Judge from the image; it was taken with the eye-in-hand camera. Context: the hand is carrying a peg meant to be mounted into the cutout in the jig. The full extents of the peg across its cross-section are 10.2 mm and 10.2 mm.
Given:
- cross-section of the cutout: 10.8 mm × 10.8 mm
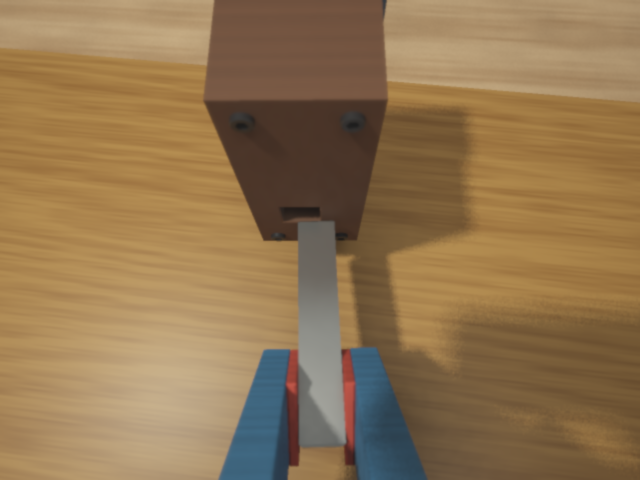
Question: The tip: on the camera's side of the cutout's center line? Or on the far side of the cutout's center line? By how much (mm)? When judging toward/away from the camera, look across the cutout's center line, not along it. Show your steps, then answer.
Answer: Tip at [316, 229], cutout at [300, 215]
Gap along the axis ≈ 1.9 mm
Pushed straight in, it lands at [316, 222]
Its miss has a component of 7.5 px away from the camera
Scale that way ≈ 1.31 px/mm
Offset = 7.5 / 1.31 = 5.7 mm
Answer: 5.7 mm to the far side
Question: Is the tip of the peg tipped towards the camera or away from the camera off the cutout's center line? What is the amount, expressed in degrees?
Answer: 9° away
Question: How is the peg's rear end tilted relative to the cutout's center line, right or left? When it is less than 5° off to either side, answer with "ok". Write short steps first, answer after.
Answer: Tip at [316, 229]
50 mm back along its center line: [321, 415]
If it were straight, that would be at [315, 415]
The difference has a component of 5.2 px right
At about 4.12 px/mm, that's 5.2 / 4.12 = 1.3 mm
Its rear end leans asin(1.3 / 50) = 1° that way, so its tip points left
Answer: ok
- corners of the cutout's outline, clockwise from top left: [279, 207], [320, 207], [320, 222], [283, 222]
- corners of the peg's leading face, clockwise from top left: [299, 221], [332, 220], [331, 236], [301, 236]
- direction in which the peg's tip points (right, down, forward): [-0.03, -0.88, 0.47]
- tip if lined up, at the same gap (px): [300, 221]
